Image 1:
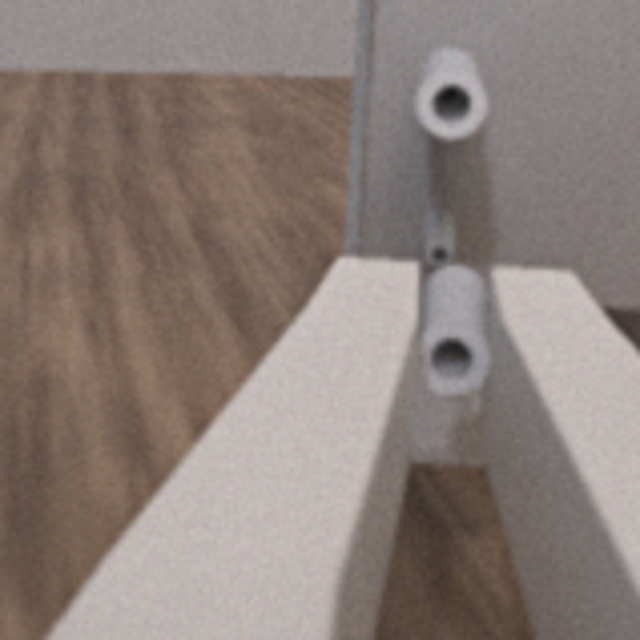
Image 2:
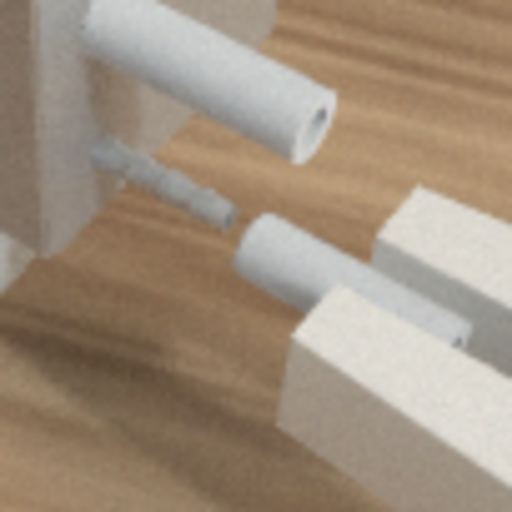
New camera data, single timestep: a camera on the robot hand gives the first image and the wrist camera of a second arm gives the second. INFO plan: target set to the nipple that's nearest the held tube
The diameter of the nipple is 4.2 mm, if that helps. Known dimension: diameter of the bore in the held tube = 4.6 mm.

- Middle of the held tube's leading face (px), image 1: (454, 297)
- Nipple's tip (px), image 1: (439, 254)
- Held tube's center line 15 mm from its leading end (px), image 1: (453, 326)
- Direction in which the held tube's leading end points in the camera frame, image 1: [0.03, -0.19, 0.98]
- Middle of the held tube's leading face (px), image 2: (252, 243)
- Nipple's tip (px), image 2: (229, 219)
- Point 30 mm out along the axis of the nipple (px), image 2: (445, 337)
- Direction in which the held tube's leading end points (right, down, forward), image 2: [-0.78, -0.54, 0.32]
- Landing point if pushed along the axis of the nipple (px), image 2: (237, 235)
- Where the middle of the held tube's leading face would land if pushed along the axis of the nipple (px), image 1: (454, 292)

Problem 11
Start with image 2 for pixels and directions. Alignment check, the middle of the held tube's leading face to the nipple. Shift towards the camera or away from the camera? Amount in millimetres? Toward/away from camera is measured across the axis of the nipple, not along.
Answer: 5 mm towards

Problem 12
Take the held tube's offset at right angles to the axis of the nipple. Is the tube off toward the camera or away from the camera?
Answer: away from the camera

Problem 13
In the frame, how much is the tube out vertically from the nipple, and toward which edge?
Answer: 1 mm, toward the bottom edge

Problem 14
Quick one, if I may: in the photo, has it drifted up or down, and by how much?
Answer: Down, 1 mm
